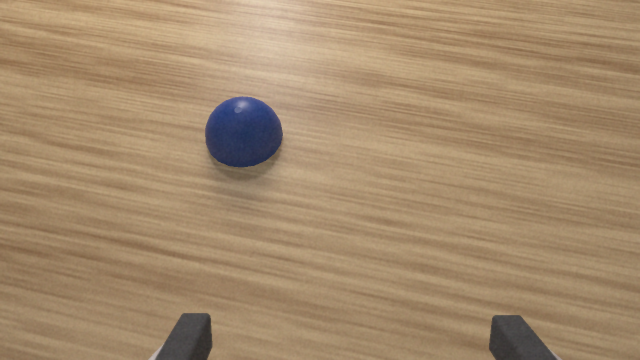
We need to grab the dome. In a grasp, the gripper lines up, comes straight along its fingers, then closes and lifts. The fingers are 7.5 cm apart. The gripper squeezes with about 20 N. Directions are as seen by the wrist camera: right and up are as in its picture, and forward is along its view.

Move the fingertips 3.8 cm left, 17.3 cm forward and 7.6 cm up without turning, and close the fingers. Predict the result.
A finger hits the dome on the way in.
